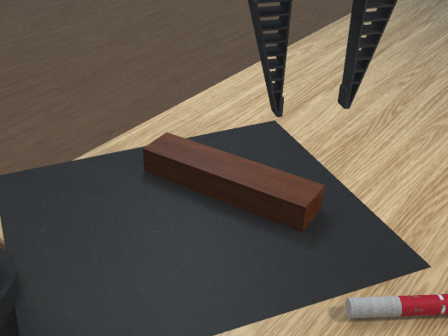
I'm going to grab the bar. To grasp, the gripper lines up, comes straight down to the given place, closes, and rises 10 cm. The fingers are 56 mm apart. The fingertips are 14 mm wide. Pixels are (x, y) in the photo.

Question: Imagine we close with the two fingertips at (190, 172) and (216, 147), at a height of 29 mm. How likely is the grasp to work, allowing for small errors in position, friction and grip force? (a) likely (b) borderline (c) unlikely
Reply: b
